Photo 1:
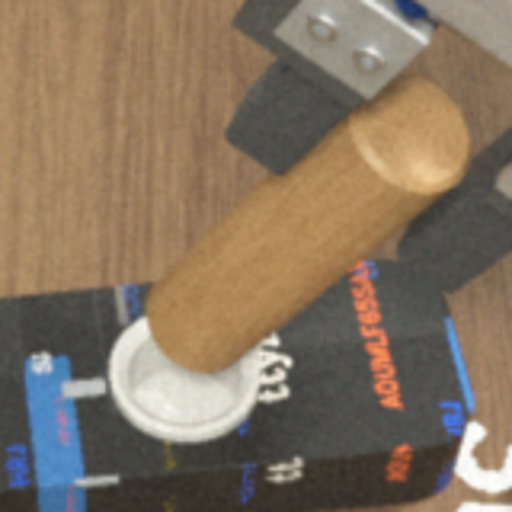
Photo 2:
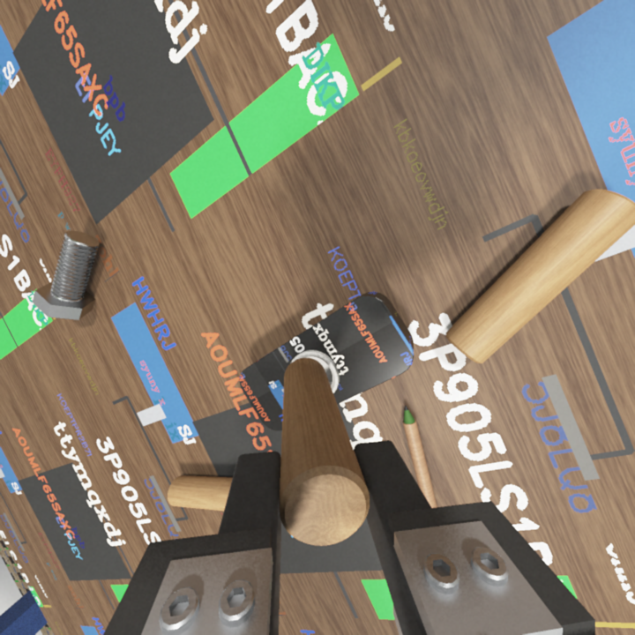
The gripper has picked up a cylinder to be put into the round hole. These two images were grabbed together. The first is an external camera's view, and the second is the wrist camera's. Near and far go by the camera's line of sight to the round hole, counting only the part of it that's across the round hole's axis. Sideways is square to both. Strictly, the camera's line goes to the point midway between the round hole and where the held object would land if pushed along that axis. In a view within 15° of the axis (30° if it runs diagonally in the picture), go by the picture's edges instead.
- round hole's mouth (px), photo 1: x=185, y=368
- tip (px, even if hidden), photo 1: x=194, y=323
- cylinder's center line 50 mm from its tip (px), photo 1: x=321, y=210
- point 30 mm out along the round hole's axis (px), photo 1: x=190, y=276
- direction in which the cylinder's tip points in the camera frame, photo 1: [-0.32, 0.40, 0.86]
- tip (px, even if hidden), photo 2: x=305, y=376
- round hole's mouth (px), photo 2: x=312, y=377
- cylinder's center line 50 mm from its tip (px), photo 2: x=313, y=433
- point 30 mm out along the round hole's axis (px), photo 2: x=289, y=403
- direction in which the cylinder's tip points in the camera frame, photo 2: [-0.10, -0.17, 0.98]
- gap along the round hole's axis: 9.6 mm
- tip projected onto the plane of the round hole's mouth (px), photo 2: x=311, y=369
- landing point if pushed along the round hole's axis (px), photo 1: x=193, y=351
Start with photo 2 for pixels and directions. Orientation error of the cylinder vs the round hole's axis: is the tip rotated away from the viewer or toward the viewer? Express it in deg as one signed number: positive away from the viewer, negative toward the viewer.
17
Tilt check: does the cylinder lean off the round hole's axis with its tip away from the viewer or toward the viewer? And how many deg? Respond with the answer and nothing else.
away, 17 deg
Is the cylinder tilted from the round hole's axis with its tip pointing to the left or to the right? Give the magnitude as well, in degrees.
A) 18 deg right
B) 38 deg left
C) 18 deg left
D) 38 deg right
C
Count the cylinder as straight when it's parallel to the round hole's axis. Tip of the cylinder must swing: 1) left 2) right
2
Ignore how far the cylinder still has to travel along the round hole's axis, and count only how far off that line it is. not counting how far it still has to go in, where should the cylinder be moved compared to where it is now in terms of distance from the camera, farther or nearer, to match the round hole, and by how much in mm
farther, 3.1 mm
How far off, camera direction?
3.1 mm too close to the camera.
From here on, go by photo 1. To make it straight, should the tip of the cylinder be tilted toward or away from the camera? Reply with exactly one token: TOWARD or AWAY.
TOWARD
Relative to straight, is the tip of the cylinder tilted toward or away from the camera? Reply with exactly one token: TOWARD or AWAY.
AWAY
